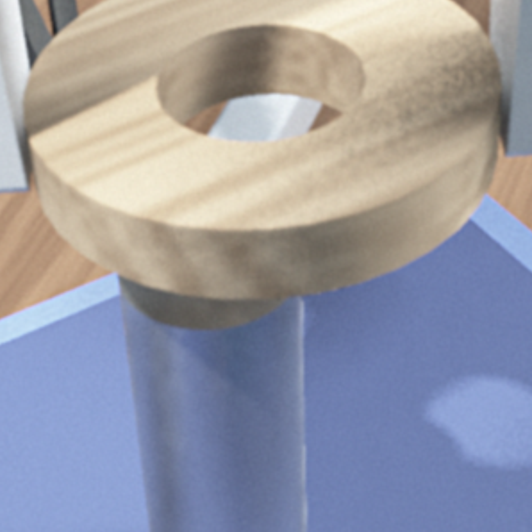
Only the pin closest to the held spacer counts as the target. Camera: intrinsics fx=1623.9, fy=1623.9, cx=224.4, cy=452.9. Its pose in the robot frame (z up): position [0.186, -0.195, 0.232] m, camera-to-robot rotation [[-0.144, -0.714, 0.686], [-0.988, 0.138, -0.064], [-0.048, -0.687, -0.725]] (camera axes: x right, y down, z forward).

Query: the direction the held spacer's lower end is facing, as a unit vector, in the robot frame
[-0.02, -0.02, -1.00]

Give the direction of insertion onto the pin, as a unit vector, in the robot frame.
[0.00, 0.00, -1.00]

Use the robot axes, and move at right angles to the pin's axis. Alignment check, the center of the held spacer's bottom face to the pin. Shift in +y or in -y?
+y

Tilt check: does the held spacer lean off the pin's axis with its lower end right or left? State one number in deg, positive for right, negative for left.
1

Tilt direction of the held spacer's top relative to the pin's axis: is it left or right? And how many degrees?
Left, 1 degree

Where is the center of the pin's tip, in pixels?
(209, 268)

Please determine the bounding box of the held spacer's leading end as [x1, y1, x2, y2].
[36, 28, 497, 302]

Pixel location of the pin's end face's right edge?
(301, 262)

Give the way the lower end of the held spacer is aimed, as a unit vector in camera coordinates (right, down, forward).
[0.07, 0.70, 0.71]

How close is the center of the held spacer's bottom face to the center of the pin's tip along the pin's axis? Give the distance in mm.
12 mm

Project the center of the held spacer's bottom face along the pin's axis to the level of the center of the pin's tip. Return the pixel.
(268, 264)

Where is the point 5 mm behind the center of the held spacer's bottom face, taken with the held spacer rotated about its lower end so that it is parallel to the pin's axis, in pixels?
(262, 100)

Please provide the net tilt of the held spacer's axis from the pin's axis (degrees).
2 degrees
